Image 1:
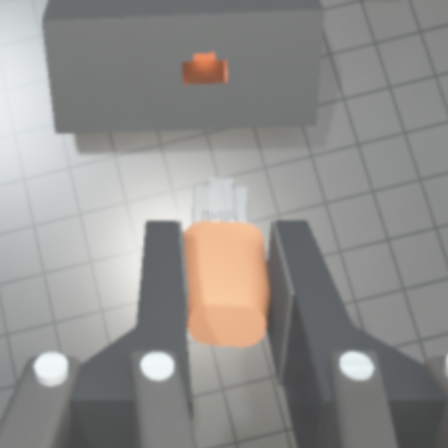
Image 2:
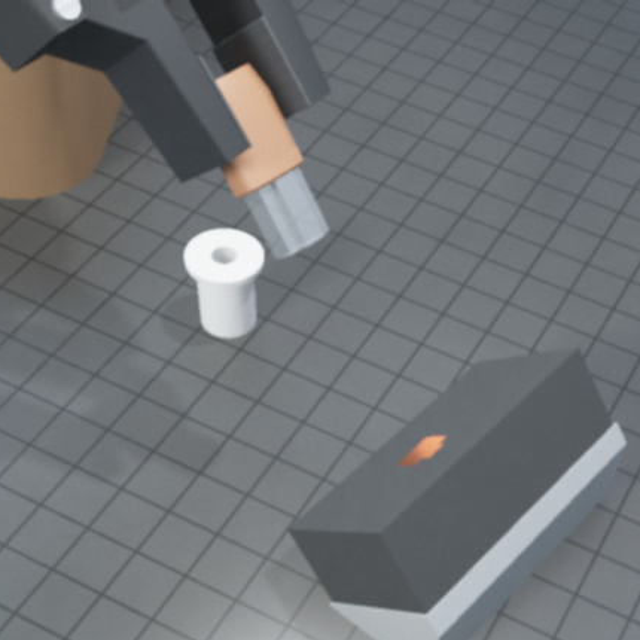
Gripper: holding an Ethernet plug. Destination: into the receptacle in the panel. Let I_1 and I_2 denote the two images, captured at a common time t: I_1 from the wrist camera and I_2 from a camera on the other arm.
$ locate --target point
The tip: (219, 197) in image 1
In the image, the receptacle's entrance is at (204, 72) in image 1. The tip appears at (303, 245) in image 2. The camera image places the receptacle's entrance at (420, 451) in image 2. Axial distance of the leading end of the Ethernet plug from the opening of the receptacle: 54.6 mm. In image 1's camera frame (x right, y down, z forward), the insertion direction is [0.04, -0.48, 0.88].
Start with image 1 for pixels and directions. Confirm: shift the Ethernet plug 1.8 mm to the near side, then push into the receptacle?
No. Swing the Ethernet plug's tail end 2.1 deg right, pivoting on its tip. Roll it 3.1 deg counterclockwise, as seen from its tail end. Then make that move, and push it straight in.
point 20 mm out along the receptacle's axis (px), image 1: (208, 109)
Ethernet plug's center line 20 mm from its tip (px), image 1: (223, 260)
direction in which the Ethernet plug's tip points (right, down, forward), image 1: [0.07, -0.48, 0.87]
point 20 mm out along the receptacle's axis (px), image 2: (381, 379)
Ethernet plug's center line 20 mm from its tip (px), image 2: (259, 158)
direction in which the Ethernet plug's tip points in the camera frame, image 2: [0.43, 0.81, 0.40]
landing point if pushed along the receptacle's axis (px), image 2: (415, 452)
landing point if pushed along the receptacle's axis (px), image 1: (205, 77)
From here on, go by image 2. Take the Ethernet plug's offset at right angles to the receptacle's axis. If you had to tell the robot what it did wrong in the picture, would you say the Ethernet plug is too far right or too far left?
I'd say it's too far left.
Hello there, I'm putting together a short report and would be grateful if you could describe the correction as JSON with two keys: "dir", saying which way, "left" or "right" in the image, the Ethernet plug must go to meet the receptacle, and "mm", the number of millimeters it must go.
{"dir": "right", "mm": 1.3}
